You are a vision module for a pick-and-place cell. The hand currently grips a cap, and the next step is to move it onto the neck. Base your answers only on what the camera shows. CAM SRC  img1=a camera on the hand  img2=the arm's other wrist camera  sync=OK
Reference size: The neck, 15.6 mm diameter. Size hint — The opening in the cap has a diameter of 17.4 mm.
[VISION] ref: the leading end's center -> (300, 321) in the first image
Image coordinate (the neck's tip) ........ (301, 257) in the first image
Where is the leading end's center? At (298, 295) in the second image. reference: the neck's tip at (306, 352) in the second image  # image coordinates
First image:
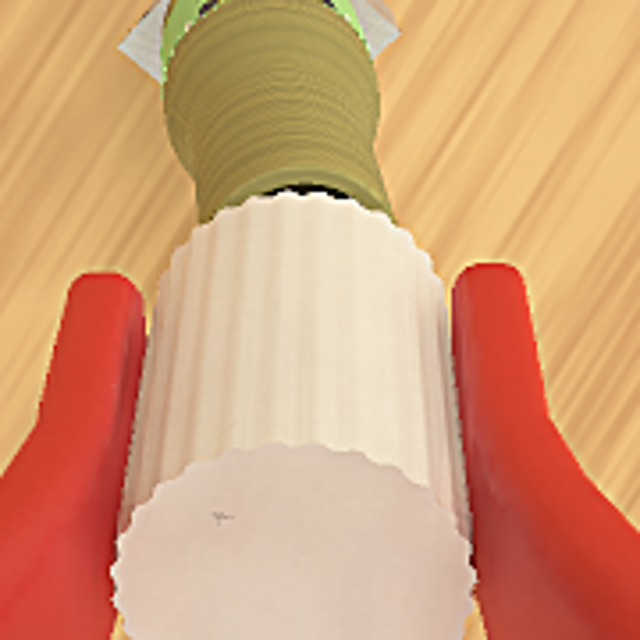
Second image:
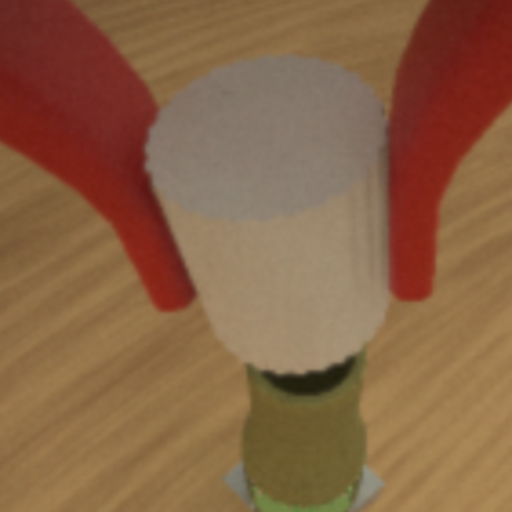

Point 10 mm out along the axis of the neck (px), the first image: (314, 322)
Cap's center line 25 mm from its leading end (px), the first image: (294, 543)
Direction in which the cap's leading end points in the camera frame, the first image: [-0.04, -0.51, 0.86]
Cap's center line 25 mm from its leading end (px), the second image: (270, 160)
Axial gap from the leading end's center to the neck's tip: 11.8 mm
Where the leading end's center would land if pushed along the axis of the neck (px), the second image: (297, 344)
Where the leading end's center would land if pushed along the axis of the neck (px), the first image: (286, 244)
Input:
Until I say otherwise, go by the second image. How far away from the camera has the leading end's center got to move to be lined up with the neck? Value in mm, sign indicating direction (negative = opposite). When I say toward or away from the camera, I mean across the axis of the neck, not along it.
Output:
-1.3
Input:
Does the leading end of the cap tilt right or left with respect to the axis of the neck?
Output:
Right
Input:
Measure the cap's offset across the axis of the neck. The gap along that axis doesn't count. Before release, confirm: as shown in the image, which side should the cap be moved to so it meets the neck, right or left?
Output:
Right
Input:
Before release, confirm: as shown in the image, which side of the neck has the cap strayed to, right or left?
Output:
Left
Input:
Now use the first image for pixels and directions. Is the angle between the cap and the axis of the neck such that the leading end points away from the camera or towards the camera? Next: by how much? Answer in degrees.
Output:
Towards, 0.4 degrees
